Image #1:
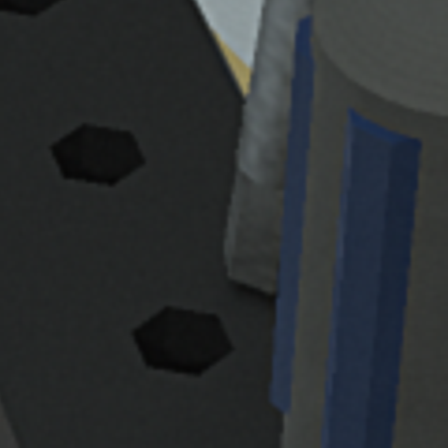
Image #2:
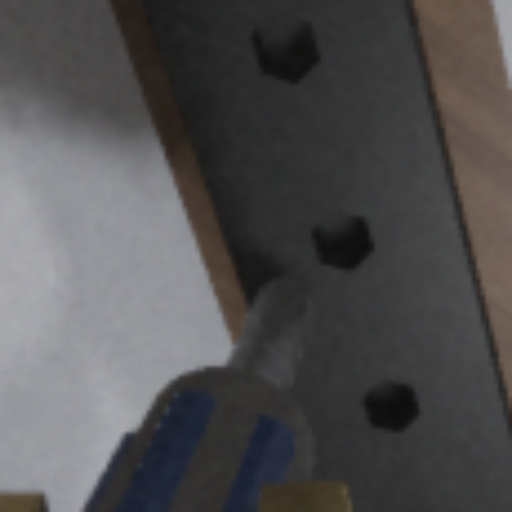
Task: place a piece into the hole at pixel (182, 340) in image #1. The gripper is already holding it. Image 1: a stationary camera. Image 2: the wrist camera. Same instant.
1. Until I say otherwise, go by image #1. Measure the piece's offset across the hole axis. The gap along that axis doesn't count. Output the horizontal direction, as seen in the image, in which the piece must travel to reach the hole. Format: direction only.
left
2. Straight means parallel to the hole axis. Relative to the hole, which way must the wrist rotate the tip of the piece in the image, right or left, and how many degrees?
Right, 5 degrees
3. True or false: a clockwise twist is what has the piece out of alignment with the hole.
True
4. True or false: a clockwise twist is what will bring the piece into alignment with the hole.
False
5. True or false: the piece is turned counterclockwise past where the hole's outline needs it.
False
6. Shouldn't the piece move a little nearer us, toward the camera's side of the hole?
Yes
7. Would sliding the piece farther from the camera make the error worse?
Yes
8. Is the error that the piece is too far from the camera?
Yes
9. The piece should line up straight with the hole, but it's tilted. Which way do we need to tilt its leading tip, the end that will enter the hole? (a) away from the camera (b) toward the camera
a
